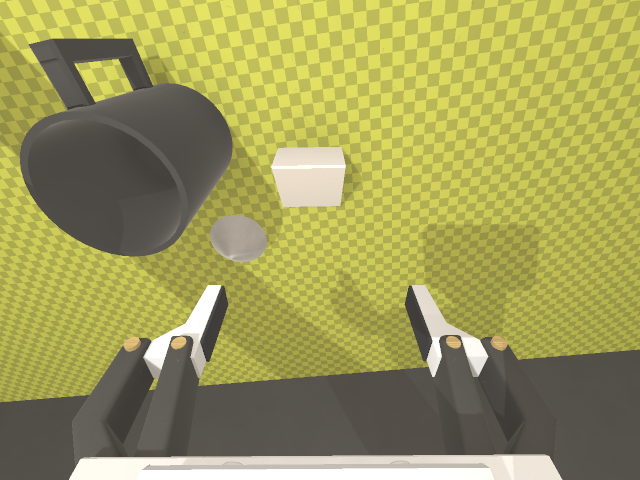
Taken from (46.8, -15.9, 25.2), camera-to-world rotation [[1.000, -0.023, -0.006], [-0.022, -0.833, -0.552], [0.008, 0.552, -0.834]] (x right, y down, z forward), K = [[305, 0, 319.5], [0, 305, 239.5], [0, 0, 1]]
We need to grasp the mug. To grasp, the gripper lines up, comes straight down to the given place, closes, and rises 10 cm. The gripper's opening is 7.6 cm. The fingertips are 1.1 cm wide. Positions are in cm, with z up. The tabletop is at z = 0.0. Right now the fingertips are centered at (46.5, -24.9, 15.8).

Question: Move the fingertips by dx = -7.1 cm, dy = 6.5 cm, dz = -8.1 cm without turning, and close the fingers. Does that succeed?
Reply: No

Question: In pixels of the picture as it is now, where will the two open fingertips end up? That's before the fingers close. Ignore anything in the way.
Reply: (107, 99) and (251, 100)

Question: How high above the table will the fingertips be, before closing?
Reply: 7.6 cm

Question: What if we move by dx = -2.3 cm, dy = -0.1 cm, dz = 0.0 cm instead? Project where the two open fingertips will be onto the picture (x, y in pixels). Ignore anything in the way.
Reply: (173, 297) and (352, 297)

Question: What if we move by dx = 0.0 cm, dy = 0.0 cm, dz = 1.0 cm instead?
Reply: (220, 312) and (412, 312)

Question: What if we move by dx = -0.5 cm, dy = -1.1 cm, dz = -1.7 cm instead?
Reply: (228, 288) and (384, 288)

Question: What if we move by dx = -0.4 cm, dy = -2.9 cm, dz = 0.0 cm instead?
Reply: (230, 340) and (390, 340)

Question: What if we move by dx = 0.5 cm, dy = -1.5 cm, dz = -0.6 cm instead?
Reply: (246, 309) and (410, 309)

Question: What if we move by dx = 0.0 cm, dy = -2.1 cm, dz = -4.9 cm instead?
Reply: (253, 262) and (381, 262)

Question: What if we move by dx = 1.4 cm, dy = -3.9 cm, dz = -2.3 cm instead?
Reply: (275, 316) and (412, 316)

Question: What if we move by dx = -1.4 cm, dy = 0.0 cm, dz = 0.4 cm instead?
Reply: (191, 302) and (376, 302)
